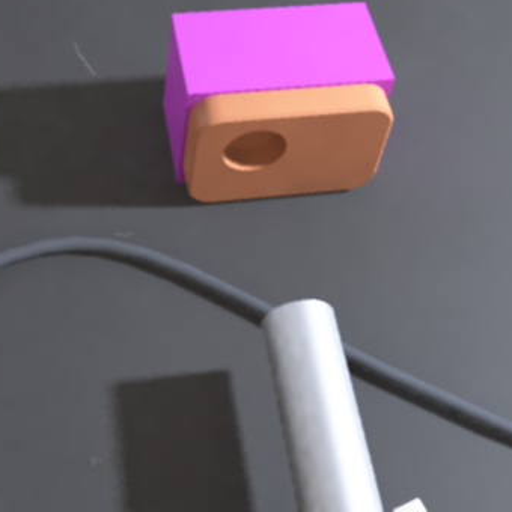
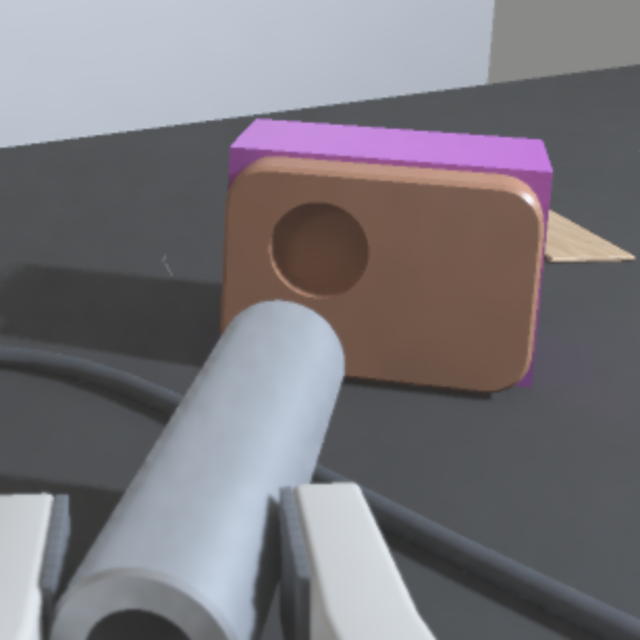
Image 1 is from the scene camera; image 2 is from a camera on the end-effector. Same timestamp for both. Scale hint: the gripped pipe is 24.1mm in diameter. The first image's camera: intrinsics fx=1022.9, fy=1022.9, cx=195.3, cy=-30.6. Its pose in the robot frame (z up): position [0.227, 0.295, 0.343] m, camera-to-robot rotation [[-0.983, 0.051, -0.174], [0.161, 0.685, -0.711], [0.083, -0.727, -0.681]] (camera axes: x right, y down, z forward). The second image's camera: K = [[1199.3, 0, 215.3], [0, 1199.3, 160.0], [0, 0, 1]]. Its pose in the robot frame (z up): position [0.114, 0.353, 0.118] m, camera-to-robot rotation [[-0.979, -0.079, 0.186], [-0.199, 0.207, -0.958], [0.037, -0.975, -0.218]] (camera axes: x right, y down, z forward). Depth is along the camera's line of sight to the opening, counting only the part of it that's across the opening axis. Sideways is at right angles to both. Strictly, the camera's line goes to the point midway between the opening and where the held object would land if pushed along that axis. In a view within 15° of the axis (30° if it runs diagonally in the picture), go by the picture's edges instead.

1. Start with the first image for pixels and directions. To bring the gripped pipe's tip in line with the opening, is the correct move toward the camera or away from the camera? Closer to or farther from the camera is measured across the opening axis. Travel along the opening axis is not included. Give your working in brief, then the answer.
The first image: tip at (297, 318), opening at (255, 150)
The second image: tip at (281, 360), opening at (318, 250)
Let g be the gap along the axis, d the offset away from the first image's camera, and s the offset to the right in the first image
s ≈ 0.1 mm
In the first image it looks 56.3 mm out along the axis: 0.82 g + 0.57 d = 56.3
In the second image it looks 22.1 mm out along the axis: 0.3 g + 0.79 d - 0.53 s = 22.1
Solving: g = 66.8 mm, d = 2.7 mm
Answer: toward
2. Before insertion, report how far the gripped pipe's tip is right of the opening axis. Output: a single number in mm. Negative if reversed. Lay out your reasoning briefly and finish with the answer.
Tip at (297, 318), opening at (255, 150)
Gap along the axis ≈ 66.8 mm
Pushed straight in, it lands at (256, 154)
Its miss has a component of 0.3 px right
Scale that way ≈ 2.66 px/mm
Offset = 0.3 / 2.66 = 0.1 mm
Answer: +0.1
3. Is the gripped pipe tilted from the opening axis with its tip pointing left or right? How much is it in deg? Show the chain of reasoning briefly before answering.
Tip at (297, 318)
50 mm back along its center line: (332, 476)
If it were straight, that would be at (336, 475)
The difference has a component of 4.4 px left
At about 3.38 px/mm, that's 4.4 / 3.38 = 1.3 mm
Its back end leans asin(1.3 / 50) = 1° that way, so its tip points right
Answer: 1° right
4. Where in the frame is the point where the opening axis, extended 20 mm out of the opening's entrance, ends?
(266, 195)
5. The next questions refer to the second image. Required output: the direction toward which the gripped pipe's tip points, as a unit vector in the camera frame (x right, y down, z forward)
[0.22, -0.22, 0.95]
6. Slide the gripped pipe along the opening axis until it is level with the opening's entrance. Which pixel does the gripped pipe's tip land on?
(321, 260)
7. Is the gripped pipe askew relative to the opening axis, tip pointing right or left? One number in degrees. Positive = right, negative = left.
+1
